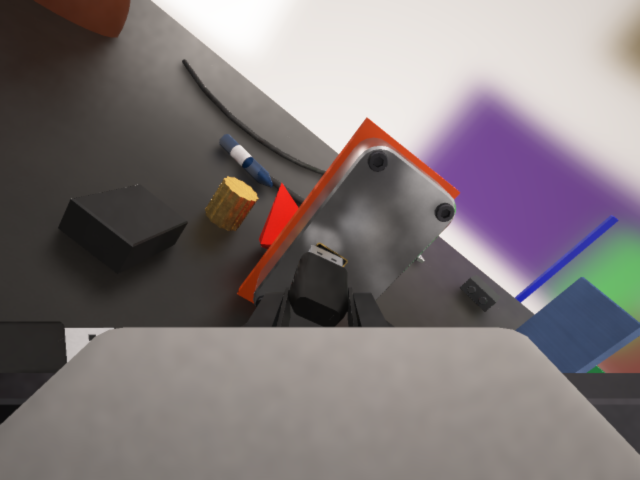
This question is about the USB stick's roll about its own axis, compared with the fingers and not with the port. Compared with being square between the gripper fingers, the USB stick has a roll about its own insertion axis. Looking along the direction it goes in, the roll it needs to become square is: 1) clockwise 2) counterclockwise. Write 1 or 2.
2
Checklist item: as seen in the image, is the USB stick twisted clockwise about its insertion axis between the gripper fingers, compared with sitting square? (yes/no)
Yes
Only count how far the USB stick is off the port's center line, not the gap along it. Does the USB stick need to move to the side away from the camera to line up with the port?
Yes
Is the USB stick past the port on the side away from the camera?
No
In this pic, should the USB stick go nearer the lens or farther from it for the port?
Farther
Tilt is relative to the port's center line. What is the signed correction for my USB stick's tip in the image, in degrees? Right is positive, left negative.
-3°
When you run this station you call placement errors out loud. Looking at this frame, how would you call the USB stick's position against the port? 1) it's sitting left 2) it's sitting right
1
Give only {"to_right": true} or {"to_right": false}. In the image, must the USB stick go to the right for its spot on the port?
{"to_right": true}
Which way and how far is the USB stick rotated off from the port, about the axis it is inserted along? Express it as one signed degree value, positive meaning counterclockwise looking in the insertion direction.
+11°
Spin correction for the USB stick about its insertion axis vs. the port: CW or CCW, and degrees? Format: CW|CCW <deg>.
CW 11
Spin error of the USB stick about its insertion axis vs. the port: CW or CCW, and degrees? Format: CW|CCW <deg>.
CCW 11
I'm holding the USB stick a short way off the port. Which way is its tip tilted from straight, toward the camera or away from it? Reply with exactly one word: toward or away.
away
